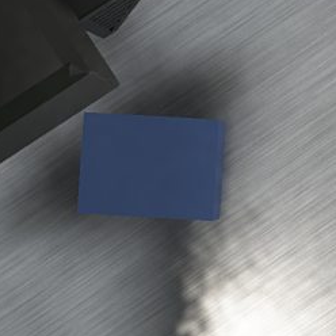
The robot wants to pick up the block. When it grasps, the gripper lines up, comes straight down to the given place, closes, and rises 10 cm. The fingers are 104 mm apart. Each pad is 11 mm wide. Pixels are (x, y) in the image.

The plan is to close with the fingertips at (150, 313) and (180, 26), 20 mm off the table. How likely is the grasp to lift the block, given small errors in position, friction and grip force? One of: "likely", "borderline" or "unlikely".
likely
